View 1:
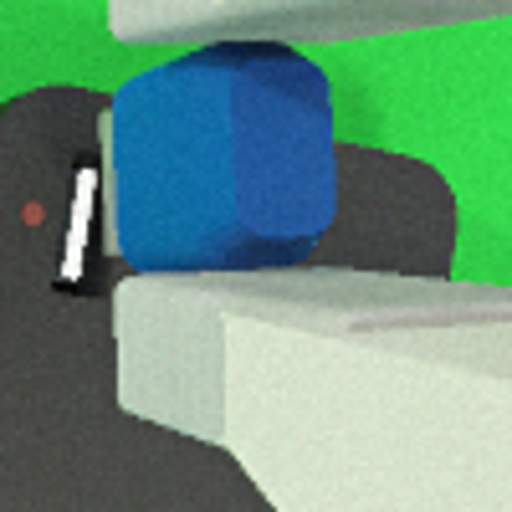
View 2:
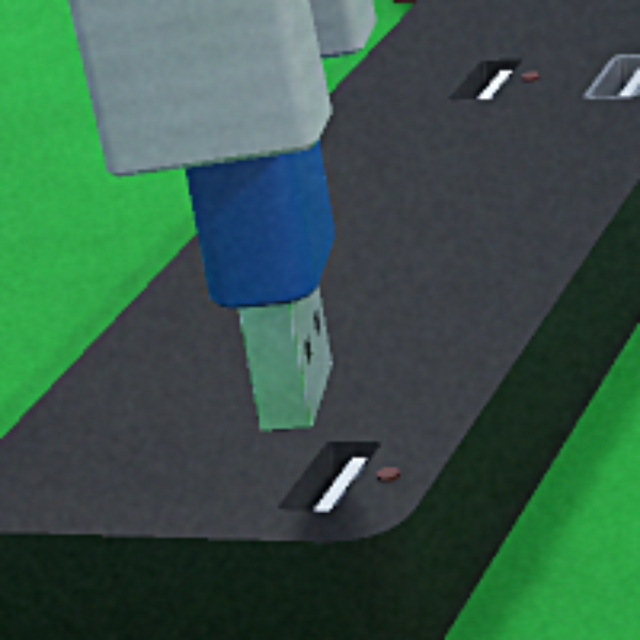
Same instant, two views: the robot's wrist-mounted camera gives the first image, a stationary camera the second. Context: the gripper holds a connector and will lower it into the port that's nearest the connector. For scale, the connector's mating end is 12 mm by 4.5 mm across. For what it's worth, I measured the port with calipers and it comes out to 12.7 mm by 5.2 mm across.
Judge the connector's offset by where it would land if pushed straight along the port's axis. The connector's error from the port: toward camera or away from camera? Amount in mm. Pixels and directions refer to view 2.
Toward camera, 3 mm.
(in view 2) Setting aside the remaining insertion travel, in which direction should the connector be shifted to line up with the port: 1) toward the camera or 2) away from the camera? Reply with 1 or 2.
2
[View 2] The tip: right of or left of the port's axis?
Left
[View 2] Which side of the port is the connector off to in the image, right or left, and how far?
Left, 2 mm
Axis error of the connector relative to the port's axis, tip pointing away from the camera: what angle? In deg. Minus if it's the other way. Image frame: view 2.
1.2
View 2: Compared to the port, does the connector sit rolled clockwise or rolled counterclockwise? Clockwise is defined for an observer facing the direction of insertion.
Counterclockwise
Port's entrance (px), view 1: (91, 225)
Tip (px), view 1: (128, 184)
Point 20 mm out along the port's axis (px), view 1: (156, 219)
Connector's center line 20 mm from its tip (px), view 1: (201, 166)
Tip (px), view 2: (297, 398)
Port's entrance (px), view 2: (330, 475)
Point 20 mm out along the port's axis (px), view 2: (293, 263)
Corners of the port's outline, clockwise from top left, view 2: (327, 441), (382, 442), (332, 510), (275, 509)
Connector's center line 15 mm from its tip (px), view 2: (268, 237)
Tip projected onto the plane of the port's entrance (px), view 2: (314, 493)
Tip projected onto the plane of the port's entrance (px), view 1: (100, 188)
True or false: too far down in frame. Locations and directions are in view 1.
False
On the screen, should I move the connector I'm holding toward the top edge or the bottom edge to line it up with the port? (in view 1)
bottom
